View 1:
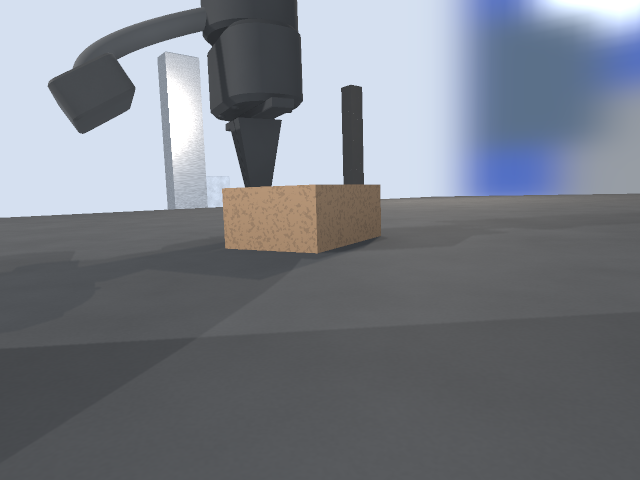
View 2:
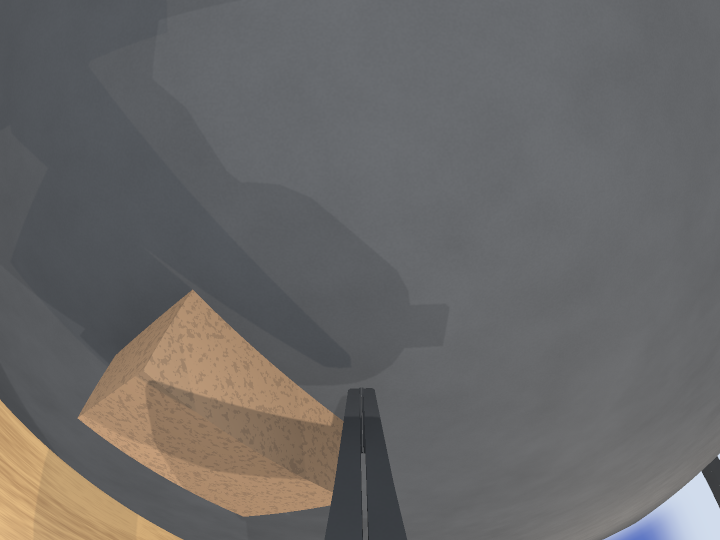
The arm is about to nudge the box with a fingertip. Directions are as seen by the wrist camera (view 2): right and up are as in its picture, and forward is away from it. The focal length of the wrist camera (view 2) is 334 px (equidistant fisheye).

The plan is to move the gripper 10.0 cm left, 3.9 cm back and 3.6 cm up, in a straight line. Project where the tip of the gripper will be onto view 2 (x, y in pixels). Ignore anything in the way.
[50, 294]

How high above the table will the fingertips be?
2.0 cm

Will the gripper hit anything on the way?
Yes.

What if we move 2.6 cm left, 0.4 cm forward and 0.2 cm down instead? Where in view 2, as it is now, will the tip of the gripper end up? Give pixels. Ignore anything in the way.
[290, 391]
